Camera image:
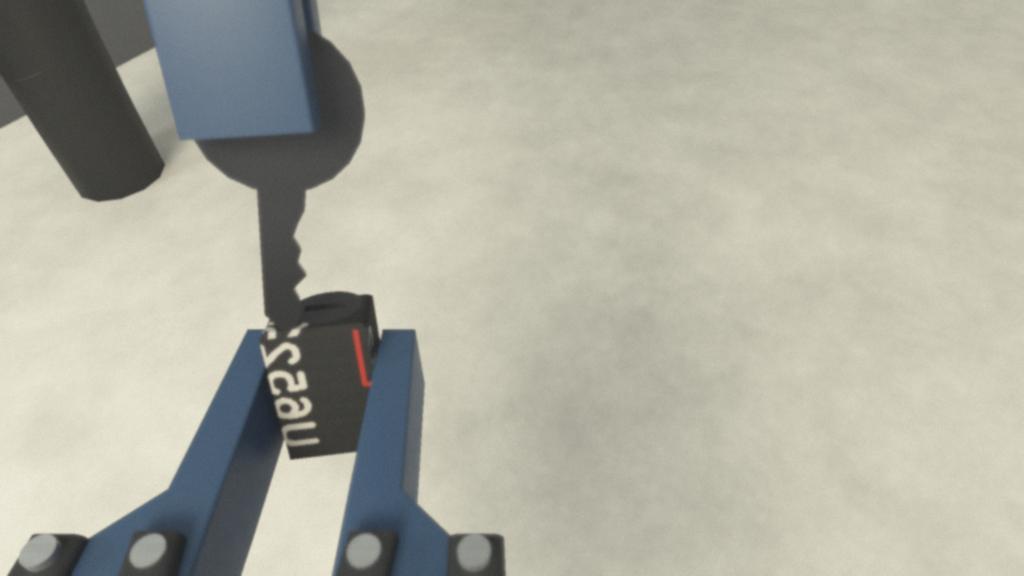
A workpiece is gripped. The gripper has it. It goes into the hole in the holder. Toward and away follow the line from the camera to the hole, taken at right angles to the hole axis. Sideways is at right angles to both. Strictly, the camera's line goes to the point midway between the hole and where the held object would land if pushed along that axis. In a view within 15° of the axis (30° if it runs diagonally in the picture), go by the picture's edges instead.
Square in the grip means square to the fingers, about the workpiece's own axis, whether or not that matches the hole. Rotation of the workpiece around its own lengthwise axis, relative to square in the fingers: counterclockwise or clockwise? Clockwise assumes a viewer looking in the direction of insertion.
counterclockwise

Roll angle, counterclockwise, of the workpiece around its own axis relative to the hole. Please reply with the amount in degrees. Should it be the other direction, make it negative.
13

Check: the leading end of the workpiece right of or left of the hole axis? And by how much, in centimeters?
left, 0.69 cm

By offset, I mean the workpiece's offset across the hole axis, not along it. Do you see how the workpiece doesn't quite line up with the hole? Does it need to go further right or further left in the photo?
It needs to go further right.

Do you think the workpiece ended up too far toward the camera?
Yes

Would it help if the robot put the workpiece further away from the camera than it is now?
Yes

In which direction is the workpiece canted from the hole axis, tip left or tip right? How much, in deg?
left, 9 deg

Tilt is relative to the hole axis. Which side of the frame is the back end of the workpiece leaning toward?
Right
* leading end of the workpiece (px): [288, 327]
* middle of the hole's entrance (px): [326, 306]
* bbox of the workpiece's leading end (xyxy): [281, 324, 295, 330]
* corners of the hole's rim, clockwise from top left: [305, 306], [348, 301], [346, 307], [303, 311]
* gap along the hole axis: 0.10 cm
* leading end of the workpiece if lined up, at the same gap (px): [325, 302]
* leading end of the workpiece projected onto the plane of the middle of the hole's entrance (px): [289, 332]
